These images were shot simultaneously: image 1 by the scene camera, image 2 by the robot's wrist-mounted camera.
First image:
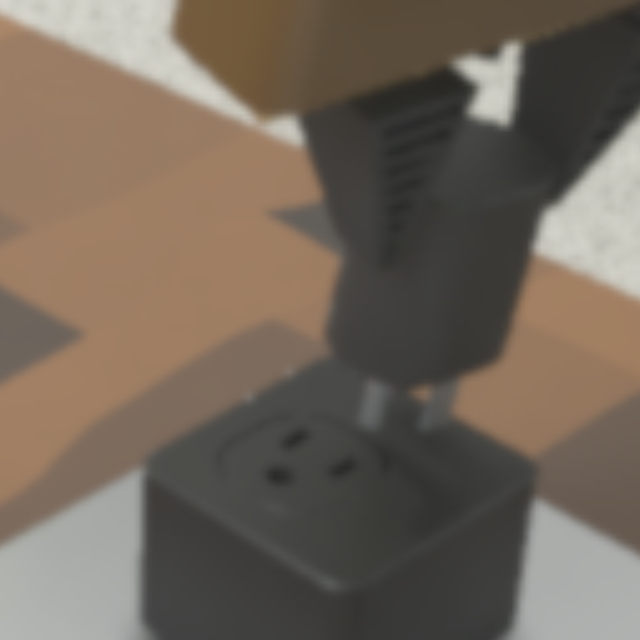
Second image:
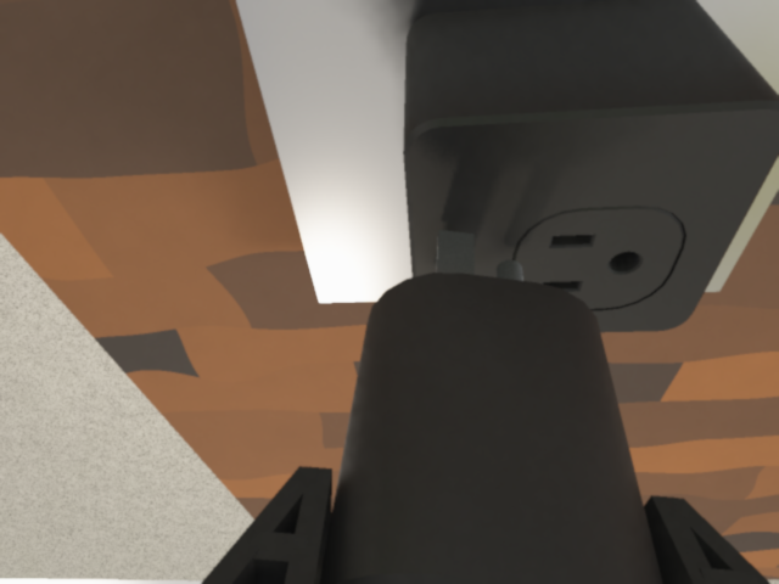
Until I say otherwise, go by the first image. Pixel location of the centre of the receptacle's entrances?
[301, 462]
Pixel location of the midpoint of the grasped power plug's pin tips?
[393, 415]
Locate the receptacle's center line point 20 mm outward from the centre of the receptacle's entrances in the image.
[308, 379]
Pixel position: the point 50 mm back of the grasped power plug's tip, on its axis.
[448, 207]
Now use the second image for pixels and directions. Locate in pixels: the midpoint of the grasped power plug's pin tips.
[477, 264]
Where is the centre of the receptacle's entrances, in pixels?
[593, 264]
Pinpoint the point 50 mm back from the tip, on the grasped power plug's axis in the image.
[484, 532]
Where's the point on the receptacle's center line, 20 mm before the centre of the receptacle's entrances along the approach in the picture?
[619, 350]
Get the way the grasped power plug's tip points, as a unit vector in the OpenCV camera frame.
[0.11, -0.67, 0.73]
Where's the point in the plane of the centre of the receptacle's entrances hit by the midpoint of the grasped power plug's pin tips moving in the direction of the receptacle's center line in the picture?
[476, 254]
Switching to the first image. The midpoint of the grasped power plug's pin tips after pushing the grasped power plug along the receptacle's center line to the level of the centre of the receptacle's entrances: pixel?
[392, 425]
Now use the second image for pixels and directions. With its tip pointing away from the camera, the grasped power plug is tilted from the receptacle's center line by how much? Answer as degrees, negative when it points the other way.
7
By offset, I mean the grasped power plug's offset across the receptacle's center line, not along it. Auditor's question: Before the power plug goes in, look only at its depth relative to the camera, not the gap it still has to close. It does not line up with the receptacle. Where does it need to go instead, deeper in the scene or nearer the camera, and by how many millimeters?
Deeper in the scene, 9.2 mm
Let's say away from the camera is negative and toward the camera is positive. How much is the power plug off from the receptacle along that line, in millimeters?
+9.2 mm
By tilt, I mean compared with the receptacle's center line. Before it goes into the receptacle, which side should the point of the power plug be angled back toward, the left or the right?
It should be angled back toward the left.
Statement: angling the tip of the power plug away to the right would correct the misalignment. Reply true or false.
false
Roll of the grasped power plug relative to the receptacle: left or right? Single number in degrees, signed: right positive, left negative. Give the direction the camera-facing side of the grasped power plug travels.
8
